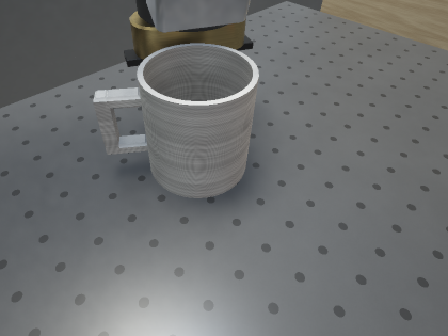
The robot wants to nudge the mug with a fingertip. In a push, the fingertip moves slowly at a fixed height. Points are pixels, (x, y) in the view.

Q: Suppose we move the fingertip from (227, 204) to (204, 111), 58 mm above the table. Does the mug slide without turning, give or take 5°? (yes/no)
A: no
